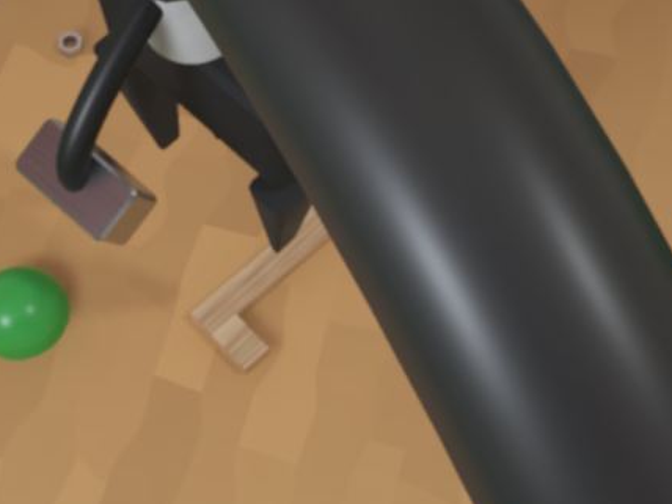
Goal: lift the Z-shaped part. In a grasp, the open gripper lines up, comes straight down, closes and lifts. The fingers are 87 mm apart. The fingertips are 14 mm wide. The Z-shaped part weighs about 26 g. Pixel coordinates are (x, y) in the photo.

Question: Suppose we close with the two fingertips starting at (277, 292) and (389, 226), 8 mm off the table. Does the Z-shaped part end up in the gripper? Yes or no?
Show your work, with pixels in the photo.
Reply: Way in: a finger hits the Z-shaped part at (268, 286).
Answer: No
